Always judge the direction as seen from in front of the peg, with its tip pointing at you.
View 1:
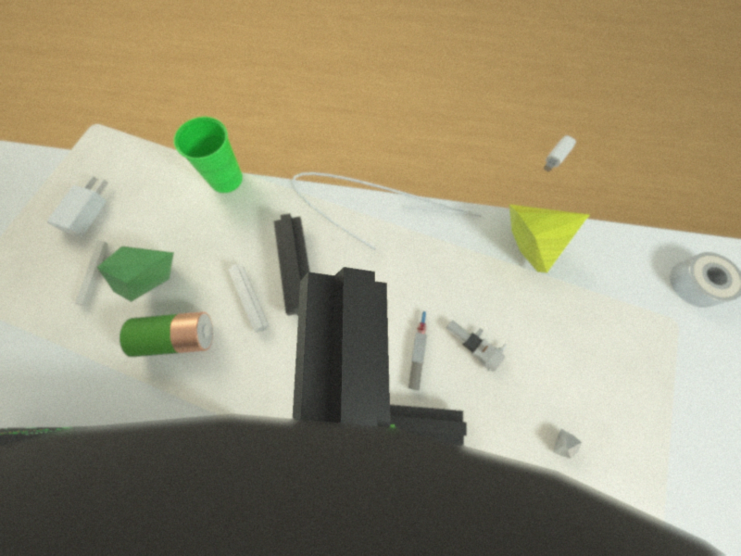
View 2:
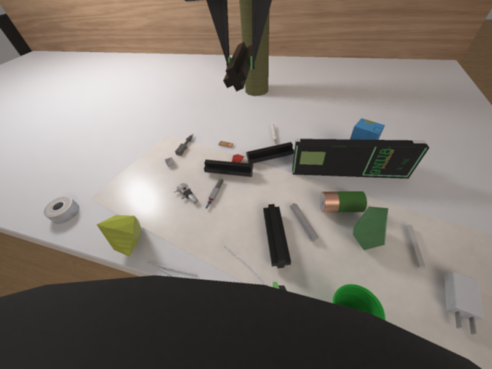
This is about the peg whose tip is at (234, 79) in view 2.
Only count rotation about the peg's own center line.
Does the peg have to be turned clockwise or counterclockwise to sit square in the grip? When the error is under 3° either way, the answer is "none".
Clockwise
